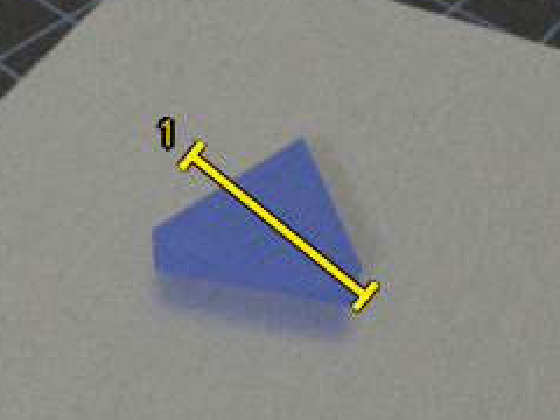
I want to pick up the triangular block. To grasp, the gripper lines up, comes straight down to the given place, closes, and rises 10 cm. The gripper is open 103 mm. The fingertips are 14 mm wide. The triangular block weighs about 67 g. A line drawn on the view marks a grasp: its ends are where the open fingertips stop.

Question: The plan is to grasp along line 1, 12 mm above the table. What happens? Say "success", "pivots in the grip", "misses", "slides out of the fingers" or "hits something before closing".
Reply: success
